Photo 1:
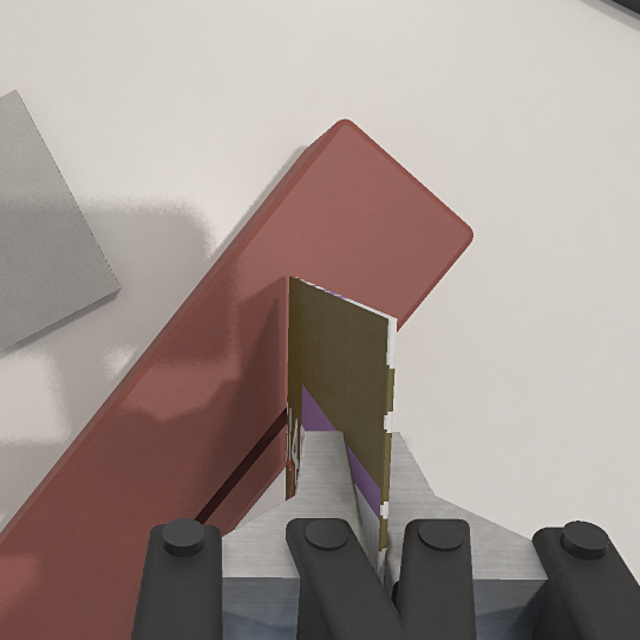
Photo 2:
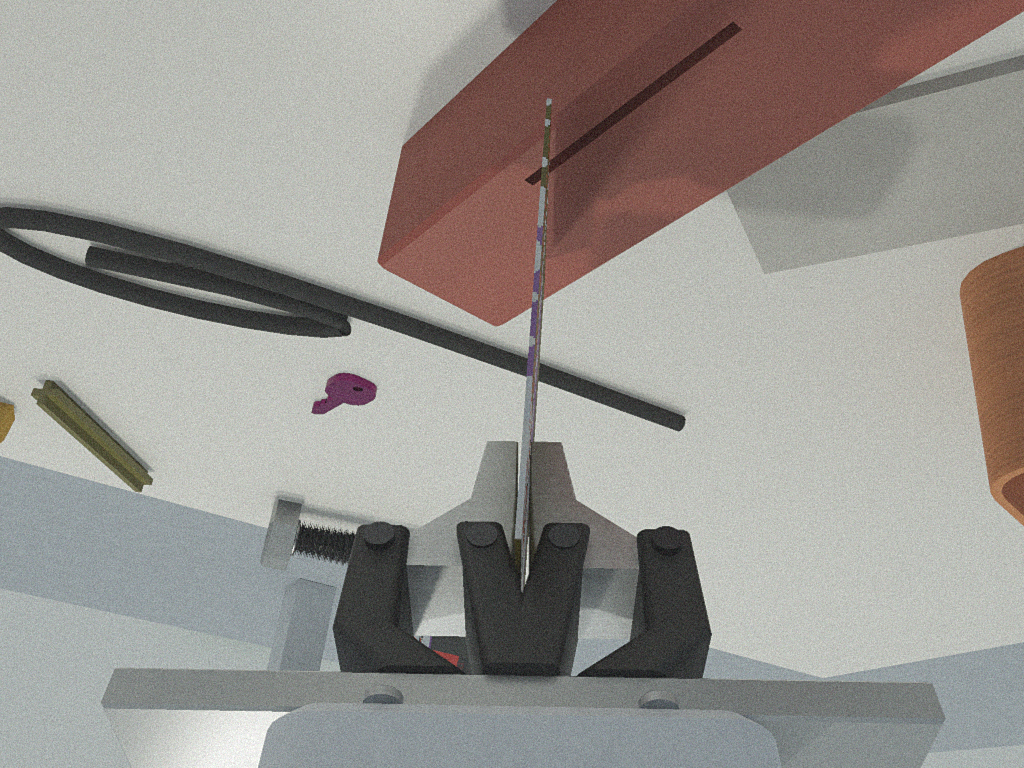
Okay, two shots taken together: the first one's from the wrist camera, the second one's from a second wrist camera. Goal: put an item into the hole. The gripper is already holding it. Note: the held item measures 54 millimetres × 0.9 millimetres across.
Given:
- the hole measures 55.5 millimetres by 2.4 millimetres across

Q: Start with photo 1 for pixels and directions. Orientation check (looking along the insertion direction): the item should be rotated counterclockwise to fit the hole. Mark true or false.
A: False

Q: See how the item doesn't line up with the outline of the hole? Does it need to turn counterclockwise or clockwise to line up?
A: clockwise

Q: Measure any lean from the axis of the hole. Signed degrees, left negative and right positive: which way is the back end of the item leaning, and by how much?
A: -2°

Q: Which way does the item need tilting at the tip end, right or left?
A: Left

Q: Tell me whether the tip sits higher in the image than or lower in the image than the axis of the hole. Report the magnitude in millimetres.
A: 20.4 mm higher

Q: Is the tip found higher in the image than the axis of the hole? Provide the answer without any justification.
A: Yes

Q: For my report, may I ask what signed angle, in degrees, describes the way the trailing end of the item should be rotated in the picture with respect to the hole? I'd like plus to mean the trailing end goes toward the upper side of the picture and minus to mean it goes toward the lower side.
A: +3°

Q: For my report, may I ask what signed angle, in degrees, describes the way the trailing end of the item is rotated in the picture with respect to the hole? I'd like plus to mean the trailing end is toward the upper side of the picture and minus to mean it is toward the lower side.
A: -3°

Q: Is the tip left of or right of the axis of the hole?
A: Right

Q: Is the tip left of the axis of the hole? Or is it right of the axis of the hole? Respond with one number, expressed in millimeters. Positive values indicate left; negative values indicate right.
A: -13.4
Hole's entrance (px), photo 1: (224, 490)
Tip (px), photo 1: (289, 403)
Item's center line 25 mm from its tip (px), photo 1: (305, 431)
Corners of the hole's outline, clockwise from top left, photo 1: (299, 391), (307, 397), (151, 587), (143, 580)
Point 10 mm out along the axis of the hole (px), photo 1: (228, 503)
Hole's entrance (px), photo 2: (621, 113)
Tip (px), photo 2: (545, 201)
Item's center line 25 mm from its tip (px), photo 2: (539, 297)
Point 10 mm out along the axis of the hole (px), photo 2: (618, 152)
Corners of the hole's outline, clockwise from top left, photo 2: (524, 180), (733, 21), (742, 29), (532, 185)
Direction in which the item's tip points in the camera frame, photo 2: [0.07, -0.85, 0.53]
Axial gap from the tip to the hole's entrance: 5.5 mm
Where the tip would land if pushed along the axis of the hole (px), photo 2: (548, 180)
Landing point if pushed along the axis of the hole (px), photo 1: (285, 399)

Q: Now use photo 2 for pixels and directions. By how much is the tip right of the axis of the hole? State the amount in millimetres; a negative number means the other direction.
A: -13.3

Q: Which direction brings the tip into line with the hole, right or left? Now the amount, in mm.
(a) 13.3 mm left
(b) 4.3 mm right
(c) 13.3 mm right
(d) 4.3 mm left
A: c
